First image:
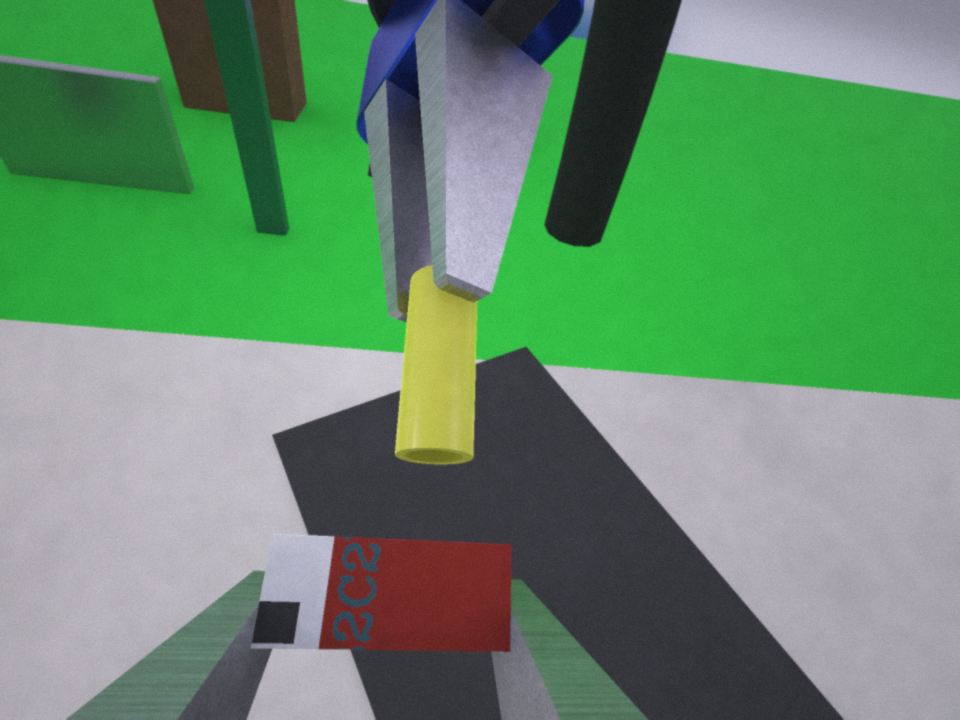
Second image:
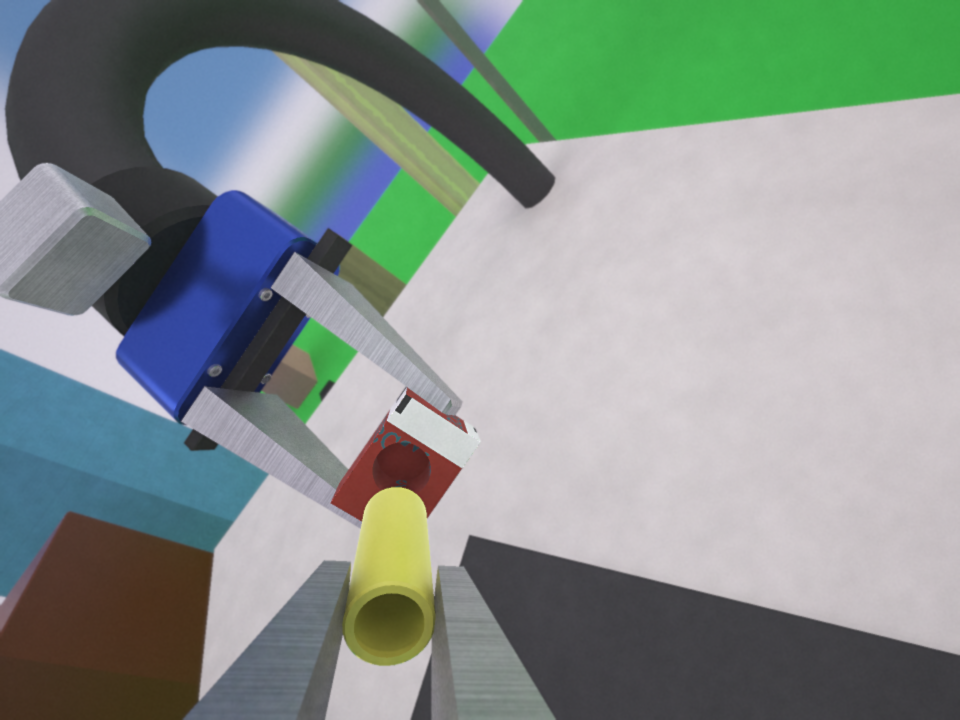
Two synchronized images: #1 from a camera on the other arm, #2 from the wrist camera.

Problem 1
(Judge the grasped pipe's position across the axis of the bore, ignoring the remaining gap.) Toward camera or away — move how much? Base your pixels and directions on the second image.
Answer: 7.2 mm toward the camera.
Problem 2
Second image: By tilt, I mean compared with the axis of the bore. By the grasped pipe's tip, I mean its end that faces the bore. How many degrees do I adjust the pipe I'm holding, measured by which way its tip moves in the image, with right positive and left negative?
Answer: 2°
